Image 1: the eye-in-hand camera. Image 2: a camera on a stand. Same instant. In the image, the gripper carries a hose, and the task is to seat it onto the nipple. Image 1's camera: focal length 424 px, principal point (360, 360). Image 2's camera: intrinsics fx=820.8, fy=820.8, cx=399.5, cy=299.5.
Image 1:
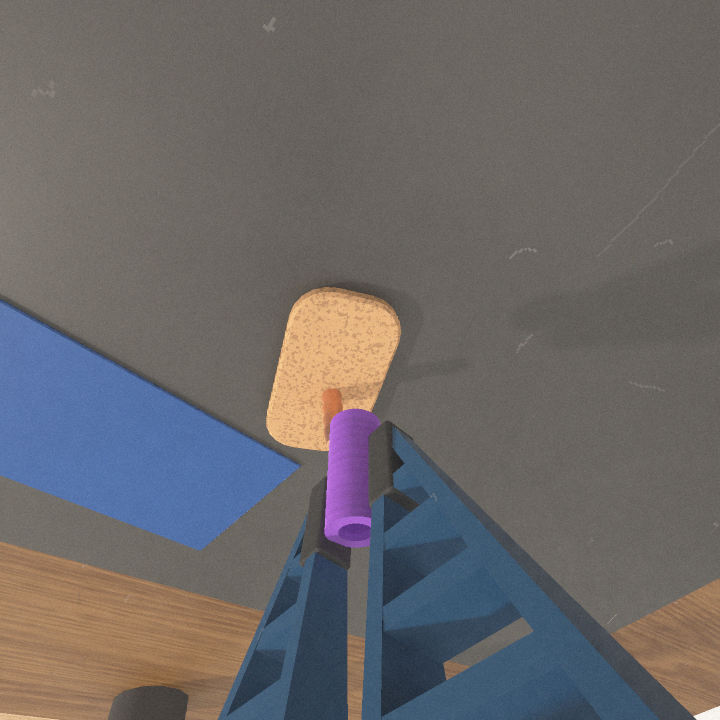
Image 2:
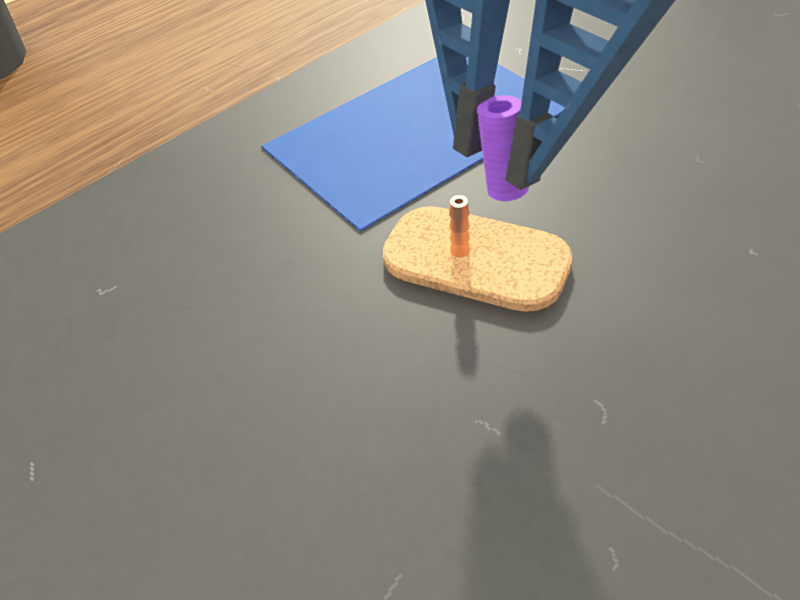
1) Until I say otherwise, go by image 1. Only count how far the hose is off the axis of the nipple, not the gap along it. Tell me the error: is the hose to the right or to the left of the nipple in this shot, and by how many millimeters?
To the right, 5.4 millimeters

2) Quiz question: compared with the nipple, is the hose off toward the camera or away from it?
Toward it

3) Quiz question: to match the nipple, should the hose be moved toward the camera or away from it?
Away from it

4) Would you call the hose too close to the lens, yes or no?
Yes

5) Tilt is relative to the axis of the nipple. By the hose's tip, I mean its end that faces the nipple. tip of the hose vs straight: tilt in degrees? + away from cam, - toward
-6°

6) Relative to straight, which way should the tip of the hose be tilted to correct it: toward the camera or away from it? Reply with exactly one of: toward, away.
away

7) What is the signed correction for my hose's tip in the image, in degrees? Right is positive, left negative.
-6°

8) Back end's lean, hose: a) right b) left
b
